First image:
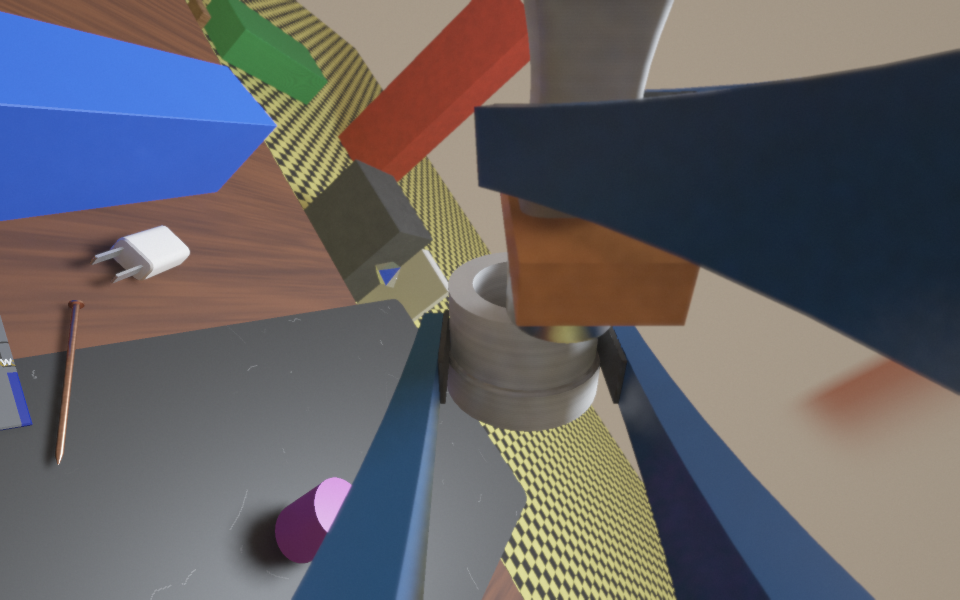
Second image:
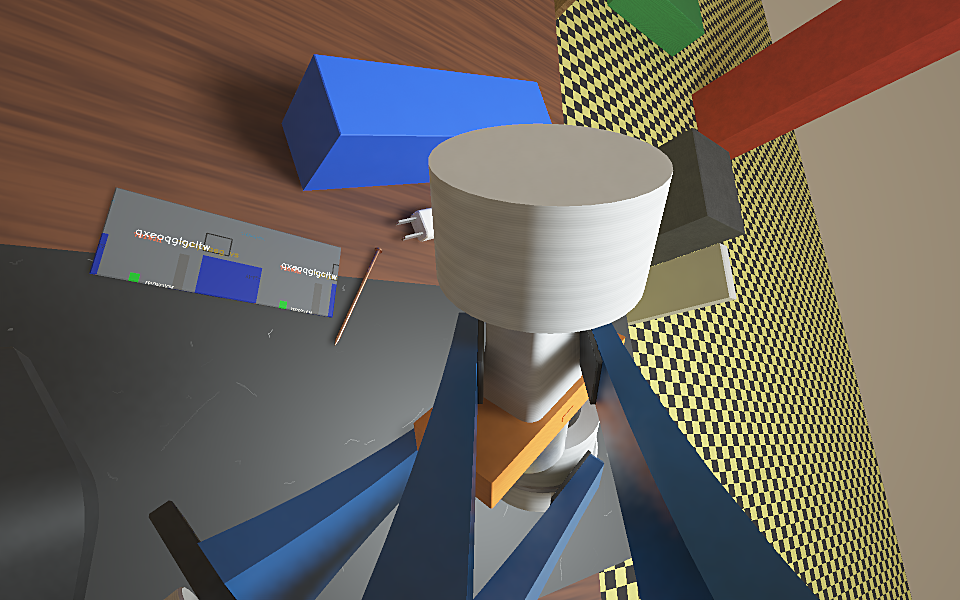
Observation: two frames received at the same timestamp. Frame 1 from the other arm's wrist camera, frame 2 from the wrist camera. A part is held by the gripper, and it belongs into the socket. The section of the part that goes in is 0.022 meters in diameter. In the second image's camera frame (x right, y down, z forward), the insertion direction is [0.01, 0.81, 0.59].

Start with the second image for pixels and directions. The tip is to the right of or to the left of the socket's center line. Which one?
left
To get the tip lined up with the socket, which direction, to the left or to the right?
right
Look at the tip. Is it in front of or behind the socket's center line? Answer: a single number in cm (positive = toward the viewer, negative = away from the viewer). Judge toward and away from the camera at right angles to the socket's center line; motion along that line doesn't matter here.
1.62
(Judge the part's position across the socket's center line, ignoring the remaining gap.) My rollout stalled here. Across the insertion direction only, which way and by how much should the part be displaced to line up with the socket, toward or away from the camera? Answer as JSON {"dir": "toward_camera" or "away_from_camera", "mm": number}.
{"dir": "away_from_camera", "mm": 16.2}
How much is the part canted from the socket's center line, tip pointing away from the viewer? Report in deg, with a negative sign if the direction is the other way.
0
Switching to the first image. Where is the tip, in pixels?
(559, 313)
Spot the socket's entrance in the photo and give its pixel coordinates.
(525, 283)
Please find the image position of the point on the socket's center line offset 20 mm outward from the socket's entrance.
(530, 201)
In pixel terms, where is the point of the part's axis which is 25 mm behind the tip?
(571, 195)
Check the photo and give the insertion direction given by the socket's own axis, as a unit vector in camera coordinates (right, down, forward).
[0.00, 0.86, 0.50]
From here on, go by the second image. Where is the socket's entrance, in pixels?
(540, 401)
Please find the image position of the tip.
(525, 440)
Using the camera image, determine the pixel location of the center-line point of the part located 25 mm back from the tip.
(530, 377)
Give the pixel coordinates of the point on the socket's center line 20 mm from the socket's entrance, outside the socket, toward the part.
(545, 353)
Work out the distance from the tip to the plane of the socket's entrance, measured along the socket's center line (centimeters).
0.11
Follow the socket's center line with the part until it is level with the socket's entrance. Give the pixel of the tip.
(525, 443)
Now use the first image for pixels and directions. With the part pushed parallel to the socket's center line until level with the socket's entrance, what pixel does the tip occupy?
(558, 318)
